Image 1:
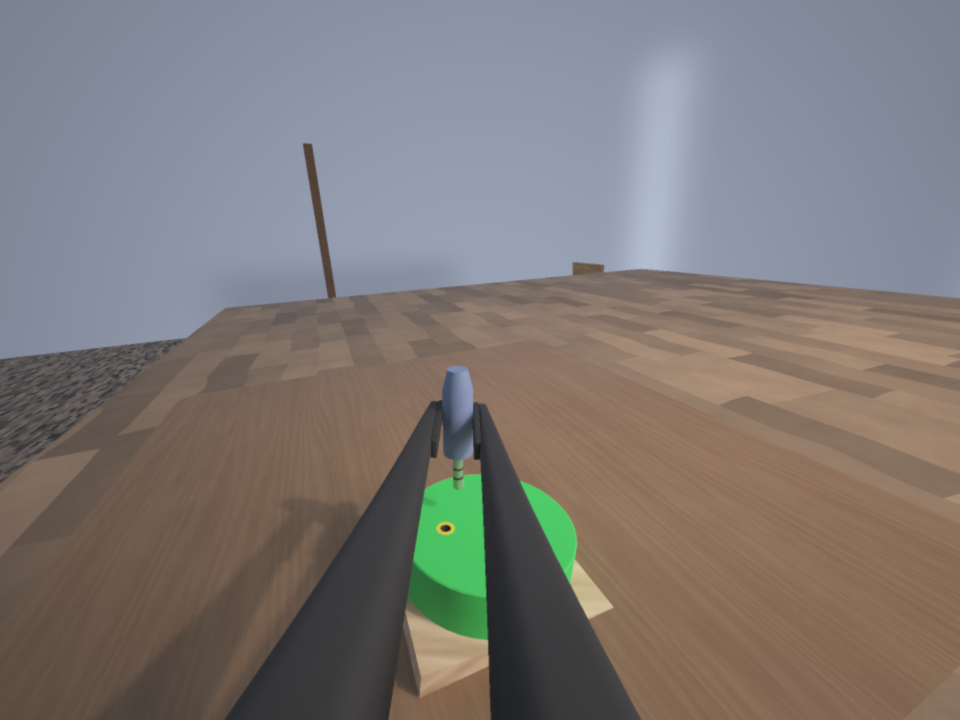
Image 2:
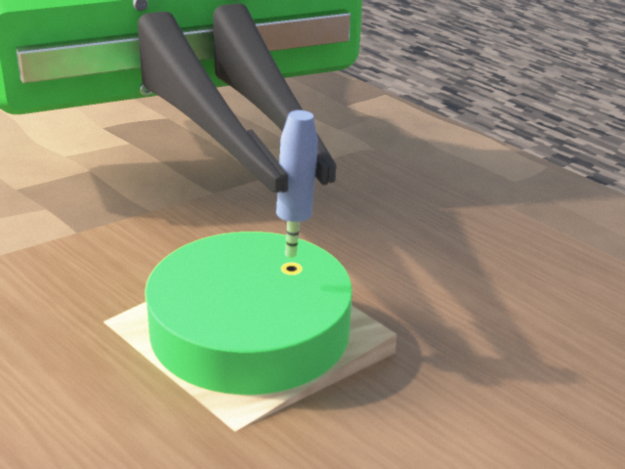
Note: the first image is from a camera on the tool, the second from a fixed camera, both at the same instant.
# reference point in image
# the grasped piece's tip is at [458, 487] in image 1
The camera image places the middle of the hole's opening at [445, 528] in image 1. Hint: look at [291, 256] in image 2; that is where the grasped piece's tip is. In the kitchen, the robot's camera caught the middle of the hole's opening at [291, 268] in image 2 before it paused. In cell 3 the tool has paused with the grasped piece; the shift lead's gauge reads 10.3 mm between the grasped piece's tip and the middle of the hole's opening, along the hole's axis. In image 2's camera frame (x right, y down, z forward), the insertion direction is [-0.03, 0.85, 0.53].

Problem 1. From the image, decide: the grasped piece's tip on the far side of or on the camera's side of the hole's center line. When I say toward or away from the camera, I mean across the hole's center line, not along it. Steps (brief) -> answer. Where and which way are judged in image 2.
Image 2: tip at [291, 256], hole at [291, 268]
Image 1: tip at [458, 487], hole at [445, 528]
Let g be the gap along the axis, d the offset away from image 2's camera, and s the offset to the right in image 2
s ≈ -0.2 mm
In image 2 it looks 3.6 mm out along the axis: 0.83 g + 0.56 d = 3.6
In image 1 it looks 13.0 mm out along the axis: 0.77 g - 0.59 d + 0.25 s = 13.0
Solving: g = 10.2 mm, d = -8.8 mm
Answer: camera's side
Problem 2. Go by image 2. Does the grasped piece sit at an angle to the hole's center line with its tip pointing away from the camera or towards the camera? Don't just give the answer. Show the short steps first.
Tip at [291, 256]
30 mm back along its center line: [297, 161]
If it were straight, that would be at [292, 163]
The difference has a component of 2.2 px away from the camera
At about 1.74 px/mm, that's 2.2 / 1.74 = 1.3 mm
Its rear end leans asin(1.3 / 30) = 2° that way, so its tip points towards the camera
Answer: towards
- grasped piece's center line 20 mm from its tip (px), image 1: [457, 436]
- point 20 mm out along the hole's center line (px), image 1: [448, 476]
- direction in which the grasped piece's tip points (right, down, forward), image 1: [-0.01, 0.96, 0.30]
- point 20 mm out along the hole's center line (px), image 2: [292, 211]
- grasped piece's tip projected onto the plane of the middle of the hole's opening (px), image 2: [290, 285]
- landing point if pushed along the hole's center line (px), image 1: [456, 513]
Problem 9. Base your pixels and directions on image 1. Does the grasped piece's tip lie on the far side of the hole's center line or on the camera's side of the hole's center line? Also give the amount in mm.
8.0 mm to the far side
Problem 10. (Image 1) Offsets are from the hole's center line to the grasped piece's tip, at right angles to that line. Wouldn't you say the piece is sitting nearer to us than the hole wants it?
No
